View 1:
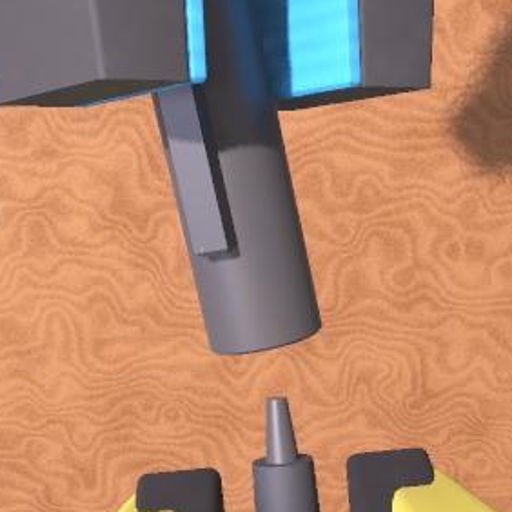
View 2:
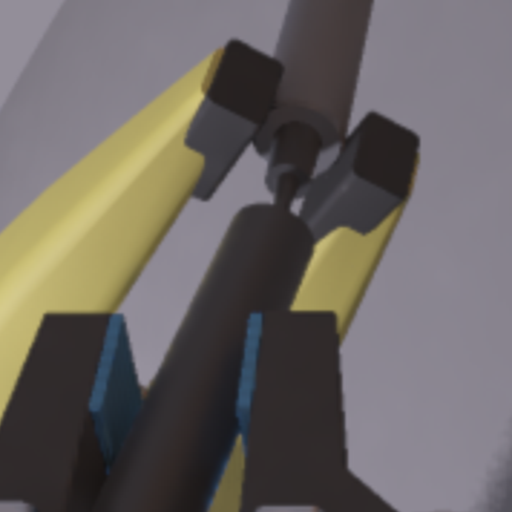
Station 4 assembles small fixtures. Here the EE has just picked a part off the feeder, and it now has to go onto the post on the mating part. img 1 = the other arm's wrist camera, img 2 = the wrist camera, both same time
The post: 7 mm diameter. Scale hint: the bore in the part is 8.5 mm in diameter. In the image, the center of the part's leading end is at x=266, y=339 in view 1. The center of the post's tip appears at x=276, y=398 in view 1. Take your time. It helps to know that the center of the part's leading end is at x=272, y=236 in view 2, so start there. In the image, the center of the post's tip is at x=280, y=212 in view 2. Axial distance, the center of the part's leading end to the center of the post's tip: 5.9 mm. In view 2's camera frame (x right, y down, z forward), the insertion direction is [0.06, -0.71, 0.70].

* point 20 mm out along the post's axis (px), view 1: x=257, y=198
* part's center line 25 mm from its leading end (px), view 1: x=211, y=89
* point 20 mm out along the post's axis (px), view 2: x=256, y=315
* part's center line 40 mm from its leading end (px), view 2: x=168, y=469
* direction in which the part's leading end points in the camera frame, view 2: [0.20, -0.70, 0.69]
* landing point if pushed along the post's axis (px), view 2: x=279, y=207
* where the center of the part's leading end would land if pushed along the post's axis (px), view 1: x=272, y=397
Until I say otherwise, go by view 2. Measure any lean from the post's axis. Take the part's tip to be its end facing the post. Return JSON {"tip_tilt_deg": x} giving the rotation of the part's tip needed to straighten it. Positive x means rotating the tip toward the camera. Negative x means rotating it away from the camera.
{"tip_tilt_deg": -2.3}
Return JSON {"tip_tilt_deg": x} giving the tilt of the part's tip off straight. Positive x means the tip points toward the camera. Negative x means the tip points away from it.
{"tip_tilt_deg": 2.3}
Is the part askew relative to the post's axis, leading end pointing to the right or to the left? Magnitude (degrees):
right, 7.9°
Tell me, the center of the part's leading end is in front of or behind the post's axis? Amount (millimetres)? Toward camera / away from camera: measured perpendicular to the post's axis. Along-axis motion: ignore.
in front, 0.7 mm
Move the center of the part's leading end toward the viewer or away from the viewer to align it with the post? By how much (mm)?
away, 0.7 mm
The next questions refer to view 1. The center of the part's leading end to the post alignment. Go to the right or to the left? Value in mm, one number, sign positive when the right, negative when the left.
0.4
